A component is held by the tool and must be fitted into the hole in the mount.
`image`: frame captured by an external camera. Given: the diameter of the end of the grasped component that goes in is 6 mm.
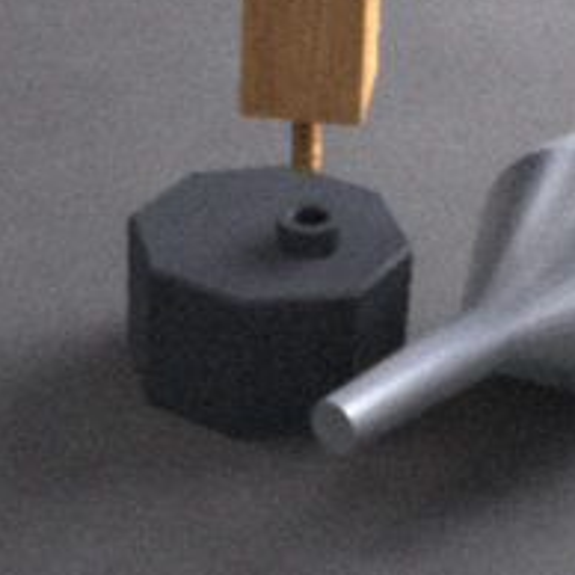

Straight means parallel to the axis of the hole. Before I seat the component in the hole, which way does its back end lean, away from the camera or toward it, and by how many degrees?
Toward the camera, by 4 degrees.
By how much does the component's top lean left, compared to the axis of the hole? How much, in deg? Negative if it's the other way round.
1
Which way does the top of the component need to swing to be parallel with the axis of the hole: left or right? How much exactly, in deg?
right, 1°
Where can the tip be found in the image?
x=304, y=166
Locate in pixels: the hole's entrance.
x=309, y=215
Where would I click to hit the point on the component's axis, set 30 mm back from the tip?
x=309, y=39
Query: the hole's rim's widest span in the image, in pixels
35 px
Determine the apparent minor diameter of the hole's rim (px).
17 px
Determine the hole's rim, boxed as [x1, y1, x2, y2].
[291, 207, 326, 224]
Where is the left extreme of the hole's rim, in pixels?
x=291, y=214
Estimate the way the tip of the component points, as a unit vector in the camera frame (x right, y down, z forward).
[0.03, 0.79, 0.61]
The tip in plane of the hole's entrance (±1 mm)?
no
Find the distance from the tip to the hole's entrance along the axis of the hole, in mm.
12 mm
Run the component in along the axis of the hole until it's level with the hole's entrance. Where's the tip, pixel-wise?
x=301, y=216
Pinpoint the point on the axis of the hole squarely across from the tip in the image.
x=312, y=166
